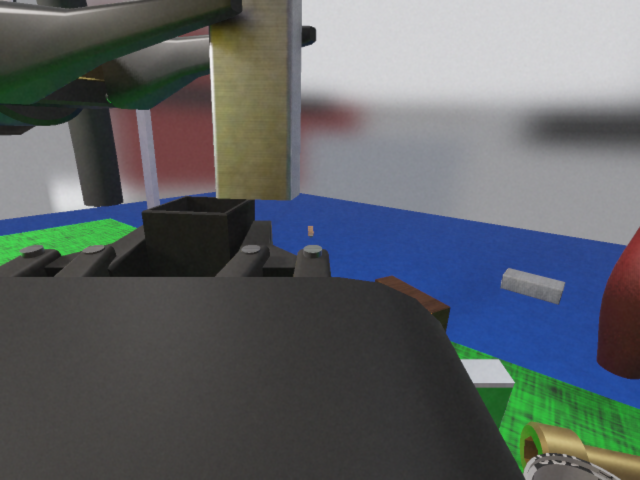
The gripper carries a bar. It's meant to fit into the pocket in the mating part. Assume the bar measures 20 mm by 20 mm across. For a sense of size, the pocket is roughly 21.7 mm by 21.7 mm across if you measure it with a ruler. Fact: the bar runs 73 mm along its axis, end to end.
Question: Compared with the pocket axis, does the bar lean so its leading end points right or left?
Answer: Left

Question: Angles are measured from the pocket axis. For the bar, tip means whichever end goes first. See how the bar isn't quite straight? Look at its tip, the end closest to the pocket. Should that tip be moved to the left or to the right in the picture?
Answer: Right

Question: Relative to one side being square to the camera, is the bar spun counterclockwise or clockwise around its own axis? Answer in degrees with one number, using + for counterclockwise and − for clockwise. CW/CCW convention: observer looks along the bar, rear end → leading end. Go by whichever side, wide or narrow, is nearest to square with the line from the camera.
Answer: -14

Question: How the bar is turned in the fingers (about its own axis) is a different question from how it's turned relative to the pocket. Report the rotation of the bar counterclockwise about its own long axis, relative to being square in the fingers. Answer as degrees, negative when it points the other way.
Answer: 29

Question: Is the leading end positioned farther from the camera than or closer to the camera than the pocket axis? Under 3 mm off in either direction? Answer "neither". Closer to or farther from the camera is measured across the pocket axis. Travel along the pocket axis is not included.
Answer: Closer

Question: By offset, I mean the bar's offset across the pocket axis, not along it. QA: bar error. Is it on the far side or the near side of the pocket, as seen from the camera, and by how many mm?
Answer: Near side, 9 mm

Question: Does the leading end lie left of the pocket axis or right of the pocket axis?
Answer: Right

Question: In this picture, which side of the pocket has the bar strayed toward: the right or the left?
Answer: It has strayed toward the right.

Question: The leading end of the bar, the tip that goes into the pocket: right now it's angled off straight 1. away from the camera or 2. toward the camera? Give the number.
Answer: 2

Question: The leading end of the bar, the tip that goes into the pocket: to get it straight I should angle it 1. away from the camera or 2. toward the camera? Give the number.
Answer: 1

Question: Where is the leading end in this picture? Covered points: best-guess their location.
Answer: (261, 195)

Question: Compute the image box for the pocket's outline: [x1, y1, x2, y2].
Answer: [148, 196, 248, 212]

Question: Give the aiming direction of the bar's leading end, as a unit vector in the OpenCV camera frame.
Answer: [-0.02, 0.97, 0.22]

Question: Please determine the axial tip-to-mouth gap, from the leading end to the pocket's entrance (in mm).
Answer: 3 mm

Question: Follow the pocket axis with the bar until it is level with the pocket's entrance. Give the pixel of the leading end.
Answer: (262, 207)
